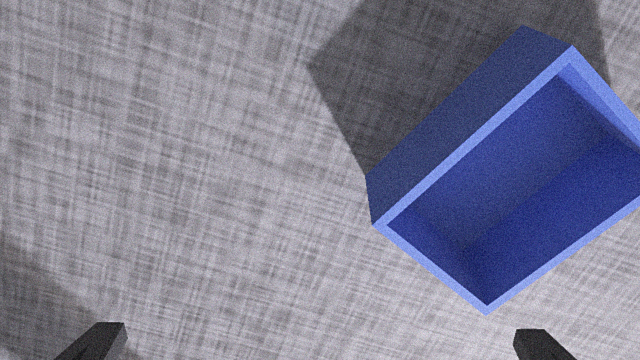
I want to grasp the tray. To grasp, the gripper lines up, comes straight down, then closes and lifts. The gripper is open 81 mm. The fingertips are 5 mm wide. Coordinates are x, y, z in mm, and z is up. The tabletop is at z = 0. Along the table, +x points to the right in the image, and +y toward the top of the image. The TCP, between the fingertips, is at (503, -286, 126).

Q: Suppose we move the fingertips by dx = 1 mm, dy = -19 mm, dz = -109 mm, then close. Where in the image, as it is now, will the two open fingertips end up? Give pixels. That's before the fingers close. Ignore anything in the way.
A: (234, 179) and (419, 181)

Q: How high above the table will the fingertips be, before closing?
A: 17 mm

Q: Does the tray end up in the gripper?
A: Yes.

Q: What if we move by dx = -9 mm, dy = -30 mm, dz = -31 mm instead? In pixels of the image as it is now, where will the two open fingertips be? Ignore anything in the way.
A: (155, 327) and (427, 332)
